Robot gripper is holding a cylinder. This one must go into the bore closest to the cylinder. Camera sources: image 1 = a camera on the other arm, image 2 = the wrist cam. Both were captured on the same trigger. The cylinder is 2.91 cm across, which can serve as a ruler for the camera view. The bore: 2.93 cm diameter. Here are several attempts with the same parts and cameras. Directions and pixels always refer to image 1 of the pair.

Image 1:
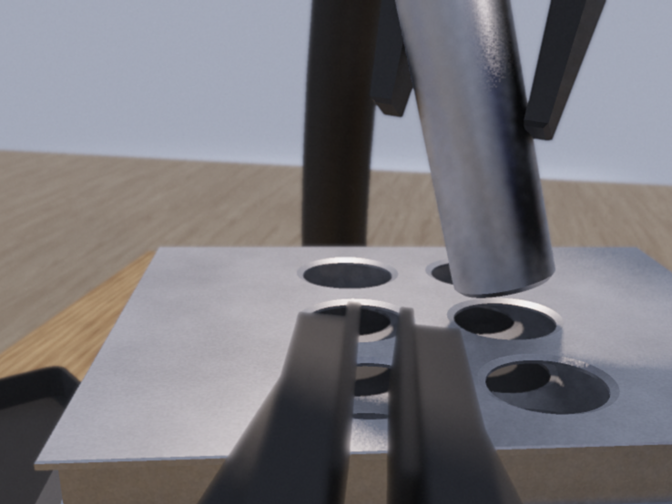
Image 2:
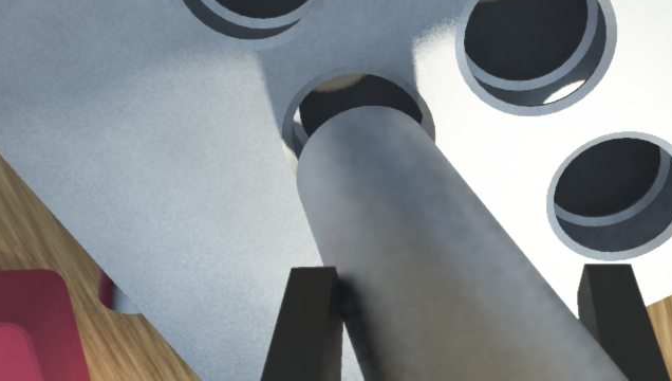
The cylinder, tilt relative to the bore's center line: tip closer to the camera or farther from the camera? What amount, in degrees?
3 degrees closer
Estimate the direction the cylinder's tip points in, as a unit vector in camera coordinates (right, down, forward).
[0.21, 0.94, 0.28]

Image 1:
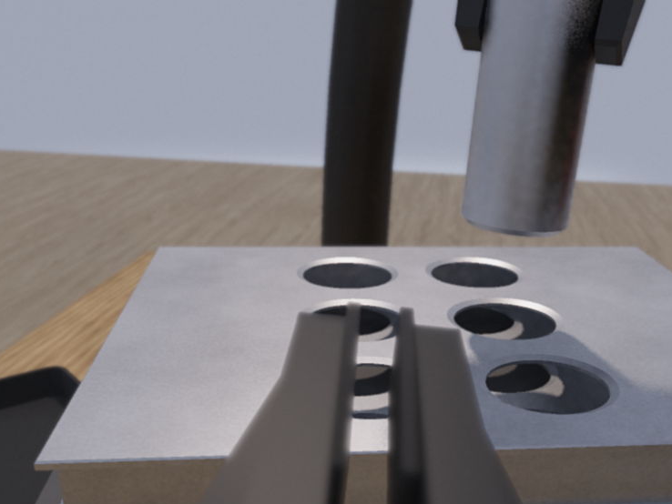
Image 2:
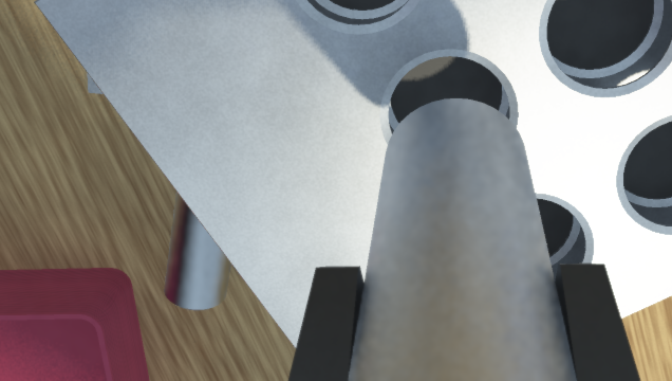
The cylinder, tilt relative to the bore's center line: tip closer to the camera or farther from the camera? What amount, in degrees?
2 degrees closer
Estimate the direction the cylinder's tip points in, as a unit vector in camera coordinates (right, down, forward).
[-0.10, 0.94, 0.34]

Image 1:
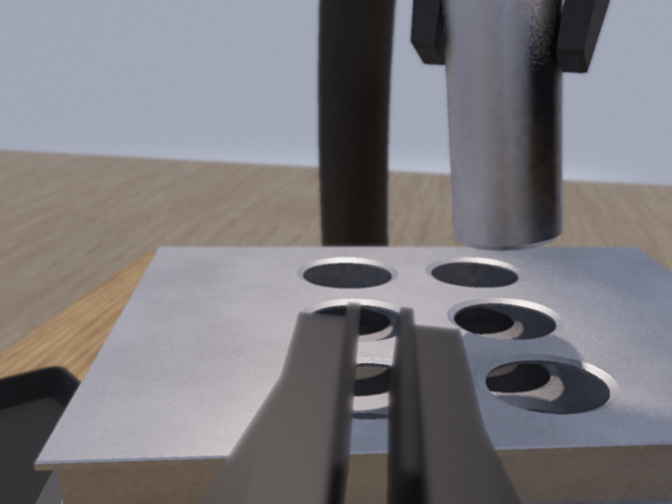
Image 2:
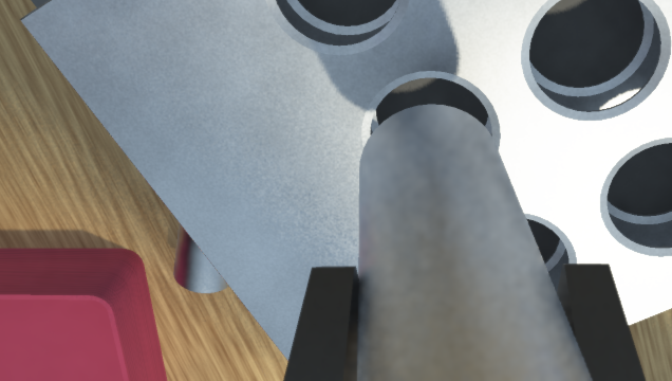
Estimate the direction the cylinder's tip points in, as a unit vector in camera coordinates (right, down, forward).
[0.07, 0.93, 0.36]

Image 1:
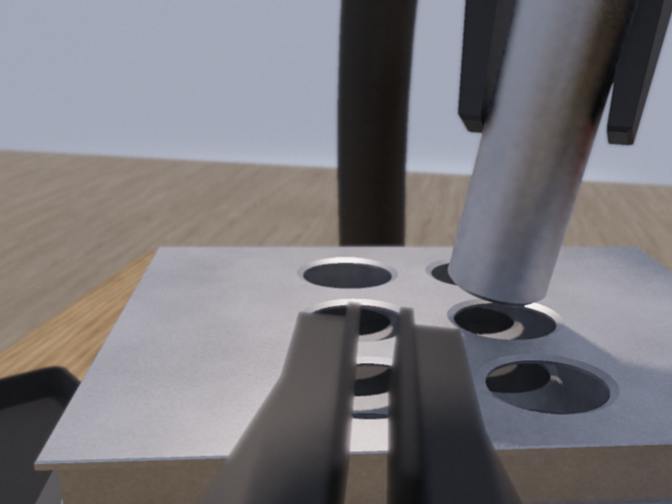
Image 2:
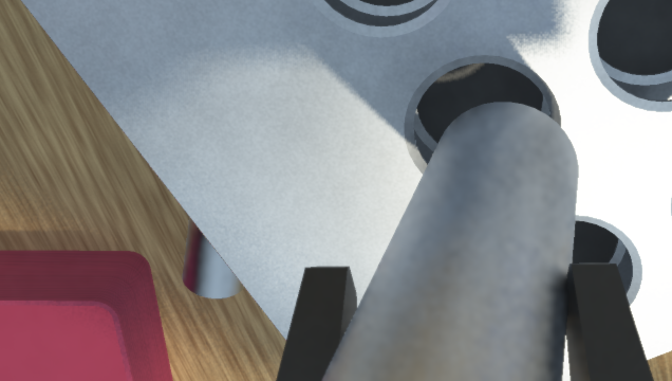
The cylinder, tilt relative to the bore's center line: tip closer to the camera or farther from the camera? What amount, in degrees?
3 degrees farther
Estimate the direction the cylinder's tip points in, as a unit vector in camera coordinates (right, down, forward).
[-0.20, 0.88, 0.44]
